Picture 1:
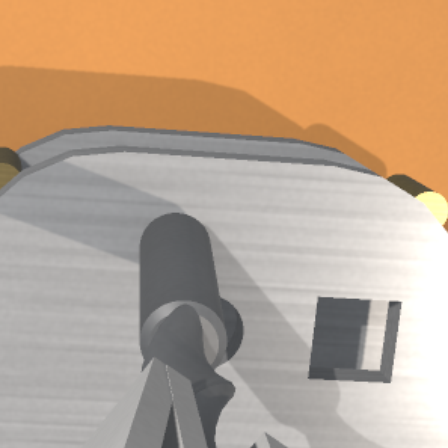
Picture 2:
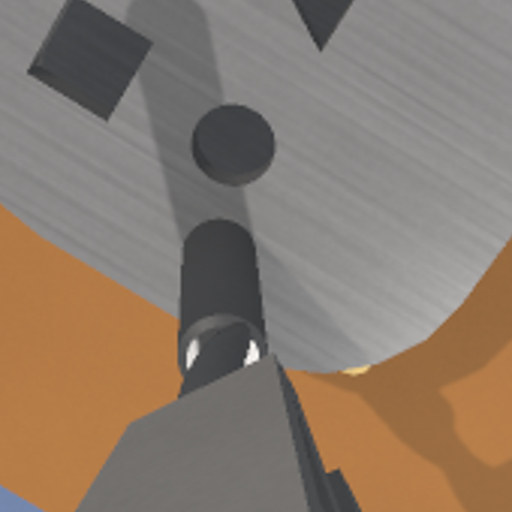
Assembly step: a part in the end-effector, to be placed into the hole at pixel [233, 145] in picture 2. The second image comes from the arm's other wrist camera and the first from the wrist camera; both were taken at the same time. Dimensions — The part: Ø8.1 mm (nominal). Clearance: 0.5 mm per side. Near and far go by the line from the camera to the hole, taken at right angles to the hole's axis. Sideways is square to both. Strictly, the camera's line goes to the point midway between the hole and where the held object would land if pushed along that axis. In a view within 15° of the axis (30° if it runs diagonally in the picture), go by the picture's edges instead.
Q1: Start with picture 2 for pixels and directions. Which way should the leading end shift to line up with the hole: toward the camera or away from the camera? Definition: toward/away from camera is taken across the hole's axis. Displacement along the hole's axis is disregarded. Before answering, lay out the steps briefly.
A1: Picture 2: leading end at (219, 252), hole at (233, 145)
Picture 1: leading end at (175, 244), hole at (205, 332)
Let g be the gap along the axis, d the offset away from picture 2's camera, and s the offset to the right in picture 2
s ≈ 2.6 mm
In picture 2 it looks 11.3 mm out along the axis: 0.28 g + 0.96 d - 0.03 s = 11.3
In picture 1 it looks -10.4 mm out along the axis: 0.33 g - 0.88 d - 0.33 s = -10.4
Solving: g = 1.5 mm, d = 11.4 mm
Answer: Toward

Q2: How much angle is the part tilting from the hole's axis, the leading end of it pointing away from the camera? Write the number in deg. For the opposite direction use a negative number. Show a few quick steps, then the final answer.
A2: Leading end at (219, 252)
30 mm back along its center line: (222, 357)
If it were straight, that would be at (180, 363)
The difference has a component of 19.1 px toward the camera
At about 10.26 px/mm, that's 19.1 / 10.26 = 1.9 mm
Its back end leans asin(1.9 / 30) = 4° that way, so its leading end points away from the camera
Answer: 4

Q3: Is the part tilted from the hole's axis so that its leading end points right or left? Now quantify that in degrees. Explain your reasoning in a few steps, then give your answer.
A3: Leading end at (219, 252)
30 mm back along its center line: (222, 357)
If it were straight, that would be at (180, 363)
The difference has a component of 37.7 px right
At about 11.28 px/mm, that's 37.7 / 11.28 = 3.3 mm
Its back end leans asin(3.3 / 30) = 6° that way, so its leading end points left
Answer: Left, 6°
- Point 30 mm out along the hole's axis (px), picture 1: (253, 424)
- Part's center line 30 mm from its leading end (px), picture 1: (183, 342)
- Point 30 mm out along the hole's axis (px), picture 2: (197, 233)
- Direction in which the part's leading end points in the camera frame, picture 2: [0.02, -0.30, 0.95]
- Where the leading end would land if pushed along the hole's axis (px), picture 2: (220, 247)
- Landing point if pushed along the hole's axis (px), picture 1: (173, 241)
